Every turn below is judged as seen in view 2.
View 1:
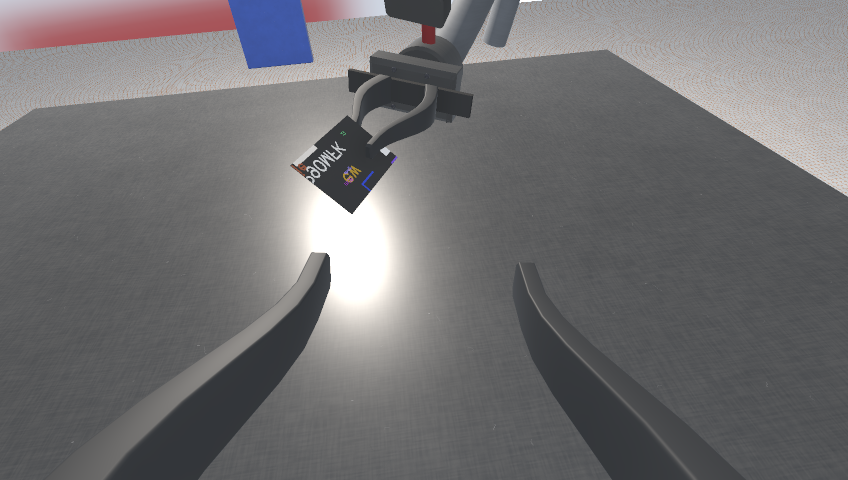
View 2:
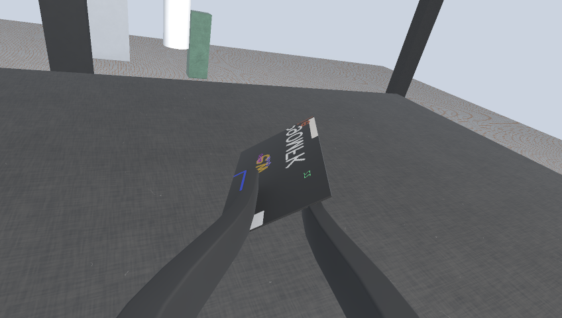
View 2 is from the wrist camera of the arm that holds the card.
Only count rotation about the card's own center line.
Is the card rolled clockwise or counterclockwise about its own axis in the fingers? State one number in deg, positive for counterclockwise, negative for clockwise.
+31
